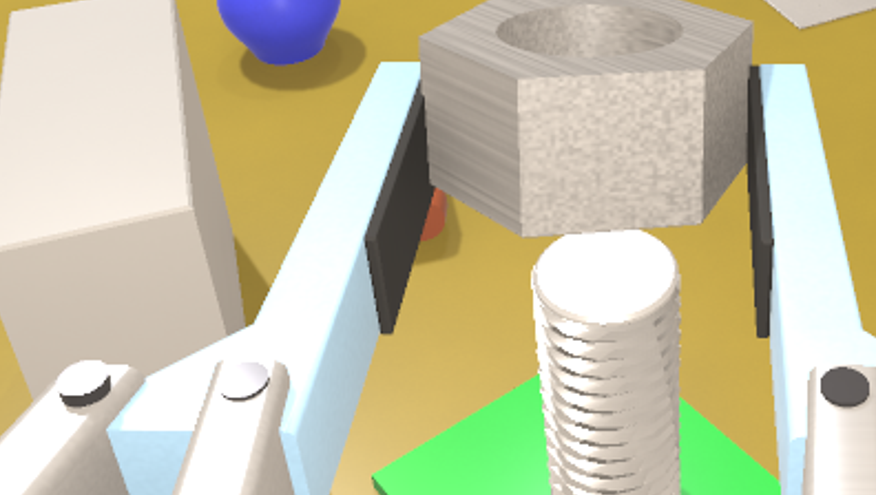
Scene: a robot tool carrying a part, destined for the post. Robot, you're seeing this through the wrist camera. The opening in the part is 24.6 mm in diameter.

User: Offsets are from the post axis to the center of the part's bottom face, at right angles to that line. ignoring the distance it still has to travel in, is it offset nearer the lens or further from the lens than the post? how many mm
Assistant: nearer the lens, 13.1 mm
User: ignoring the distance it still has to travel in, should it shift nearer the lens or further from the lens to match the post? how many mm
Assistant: further from the lens, 13.1 mm
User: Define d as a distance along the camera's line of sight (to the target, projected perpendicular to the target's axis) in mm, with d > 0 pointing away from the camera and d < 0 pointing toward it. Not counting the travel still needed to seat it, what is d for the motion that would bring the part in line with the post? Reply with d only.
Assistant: 13.1
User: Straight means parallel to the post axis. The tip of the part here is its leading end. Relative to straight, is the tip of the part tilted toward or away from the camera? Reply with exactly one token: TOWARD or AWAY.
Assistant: TOWARD
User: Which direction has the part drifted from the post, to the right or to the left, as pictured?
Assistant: It has drifted to the left.
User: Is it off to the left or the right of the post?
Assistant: left
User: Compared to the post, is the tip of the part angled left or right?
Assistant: Left.
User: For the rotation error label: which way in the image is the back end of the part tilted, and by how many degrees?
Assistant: Right, 2°
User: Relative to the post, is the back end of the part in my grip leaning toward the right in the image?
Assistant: Yes
